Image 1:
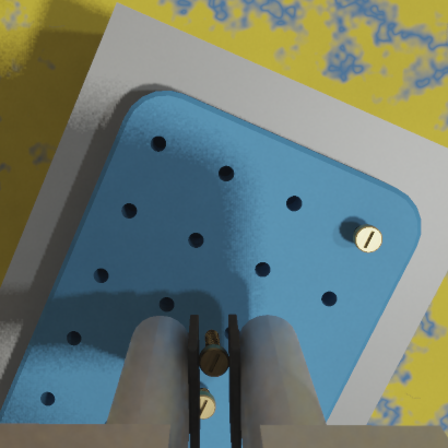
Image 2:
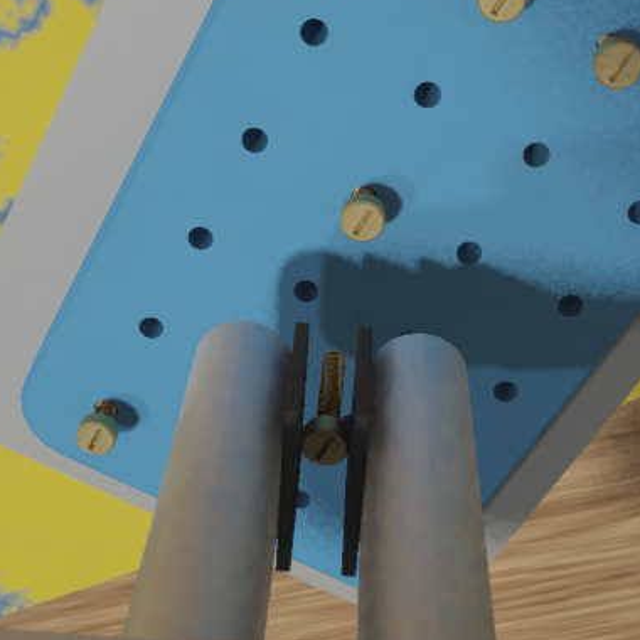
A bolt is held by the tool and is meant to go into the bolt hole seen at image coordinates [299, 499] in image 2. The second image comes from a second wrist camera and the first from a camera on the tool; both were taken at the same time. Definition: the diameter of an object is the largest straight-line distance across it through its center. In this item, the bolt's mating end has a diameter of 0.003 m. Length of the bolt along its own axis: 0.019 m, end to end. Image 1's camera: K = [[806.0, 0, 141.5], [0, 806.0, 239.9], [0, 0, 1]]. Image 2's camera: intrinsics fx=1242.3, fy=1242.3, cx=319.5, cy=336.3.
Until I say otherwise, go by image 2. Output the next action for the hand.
Shift the bolt 3 mm left and 33 mm to the far side. Then guide it straight in.
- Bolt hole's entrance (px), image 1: (226, 173)
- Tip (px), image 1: (211, 336)
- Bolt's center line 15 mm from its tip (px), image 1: (213, 356)
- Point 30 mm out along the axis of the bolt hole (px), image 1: (231, 190)
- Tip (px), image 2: (334, 359)
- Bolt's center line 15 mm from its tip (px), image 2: (326, 428)
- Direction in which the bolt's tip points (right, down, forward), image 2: [0.07, -0.54, 0.84]
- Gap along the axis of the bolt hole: 12 mm
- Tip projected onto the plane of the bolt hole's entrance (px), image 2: (338, 313)
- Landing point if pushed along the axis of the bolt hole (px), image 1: (211, 320)
